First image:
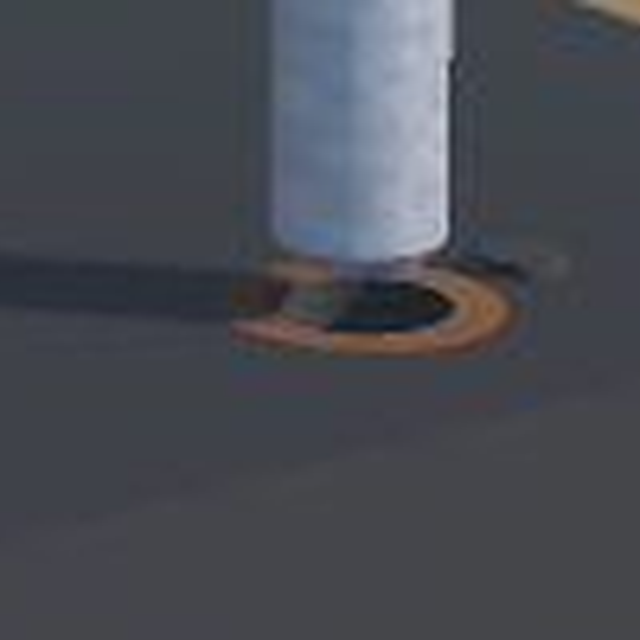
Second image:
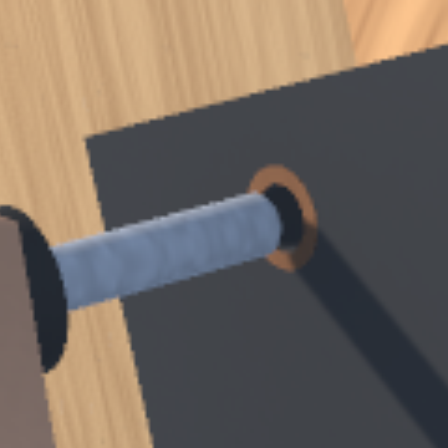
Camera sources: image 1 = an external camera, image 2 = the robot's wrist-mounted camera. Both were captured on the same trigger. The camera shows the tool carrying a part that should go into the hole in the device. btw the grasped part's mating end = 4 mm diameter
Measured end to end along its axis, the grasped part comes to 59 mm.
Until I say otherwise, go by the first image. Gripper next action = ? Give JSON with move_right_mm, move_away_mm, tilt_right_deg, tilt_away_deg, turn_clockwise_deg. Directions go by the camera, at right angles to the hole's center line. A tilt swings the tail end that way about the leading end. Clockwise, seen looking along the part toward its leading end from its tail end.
{"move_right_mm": 0.0, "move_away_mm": 0.0, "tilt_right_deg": 0, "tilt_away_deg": 0, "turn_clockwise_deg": 0}
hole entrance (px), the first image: [358, 307]
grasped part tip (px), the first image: [359, 258]
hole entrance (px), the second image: [281, 218]
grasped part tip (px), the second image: [266, 222]
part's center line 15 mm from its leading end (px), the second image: [63, 278]
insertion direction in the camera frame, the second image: [0.90, -0.25, 0.36]
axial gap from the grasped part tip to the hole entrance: 1 mm
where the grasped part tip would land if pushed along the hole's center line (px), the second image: [281, 218]
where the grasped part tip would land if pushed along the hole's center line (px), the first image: [358, 307]
